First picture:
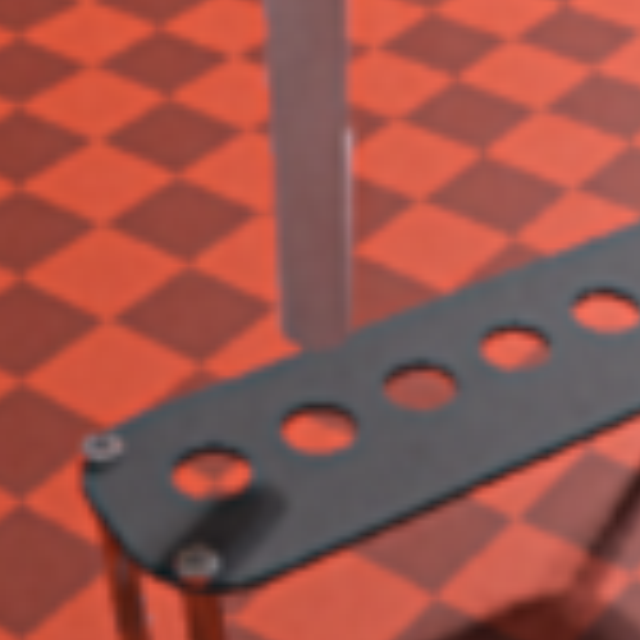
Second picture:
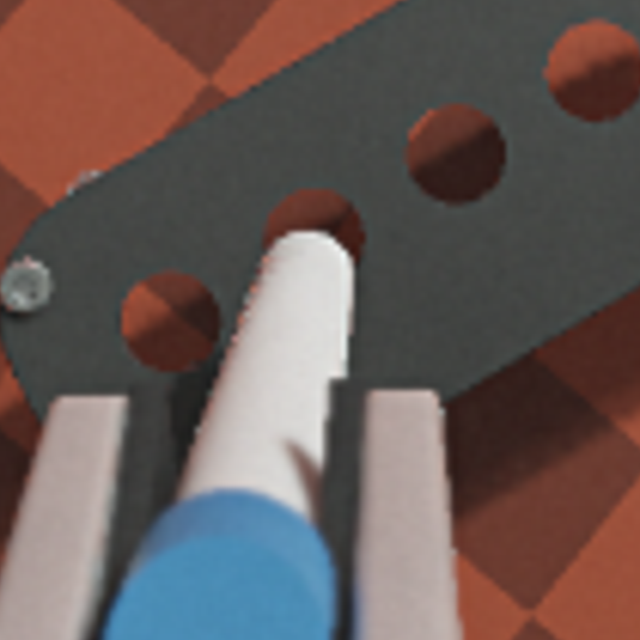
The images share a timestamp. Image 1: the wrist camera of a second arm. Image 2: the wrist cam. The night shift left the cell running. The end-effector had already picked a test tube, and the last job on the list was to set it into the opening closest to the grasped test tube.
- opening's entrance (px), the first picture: (319, 426)
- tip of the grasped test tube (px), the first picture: (315, 332)
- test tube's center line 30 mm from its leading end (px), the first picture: (309, 101)
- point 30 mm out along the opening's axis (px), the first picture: (310, 228)
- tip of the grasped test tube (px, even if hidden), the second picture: (305, 280)
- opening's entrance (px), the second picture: (313, 239)
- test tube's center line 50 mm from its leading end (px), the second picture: (274, 409)
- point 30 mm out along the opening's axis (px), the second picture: (295, 317)
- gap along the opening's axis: 15 mm
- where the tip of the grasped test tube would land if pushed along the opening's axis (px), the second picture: (314, 243)
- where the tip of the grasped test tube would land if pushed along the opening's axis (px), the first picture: (319, 428)
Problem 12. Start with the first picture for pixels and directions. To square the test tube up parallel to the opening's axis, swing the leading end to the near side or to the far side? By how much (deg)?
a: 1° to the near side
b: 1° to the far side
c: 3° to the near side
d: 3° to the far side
d
